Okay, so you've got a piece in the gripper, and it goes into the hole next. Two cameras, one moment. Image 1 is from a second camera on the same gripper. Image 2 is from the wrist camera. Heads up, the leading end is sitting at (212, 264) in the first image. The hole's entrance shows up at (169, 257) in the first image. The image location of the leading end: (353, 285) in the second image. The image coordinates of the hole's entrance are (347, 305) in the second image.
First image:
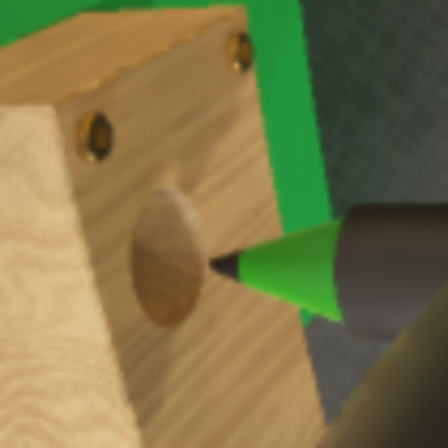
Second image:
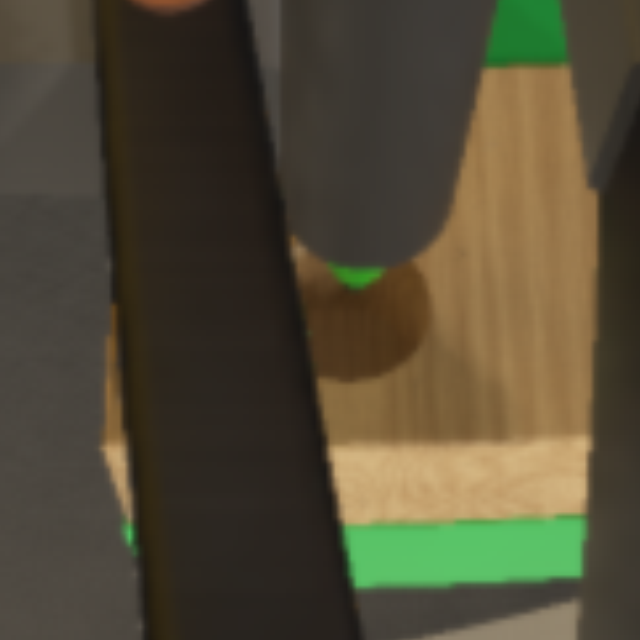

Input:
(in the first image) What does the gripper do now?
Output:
It's lined up and straight, so guide it straight in.
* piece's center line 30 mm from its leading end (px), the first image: (434, 272)
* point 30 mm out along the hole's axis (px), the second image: (362, 171)
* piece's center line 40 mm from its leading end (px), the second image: (378, 77)
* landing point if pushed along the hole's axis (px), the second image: (350, 312)
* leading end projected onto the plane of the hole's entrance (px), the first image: (166, 262)
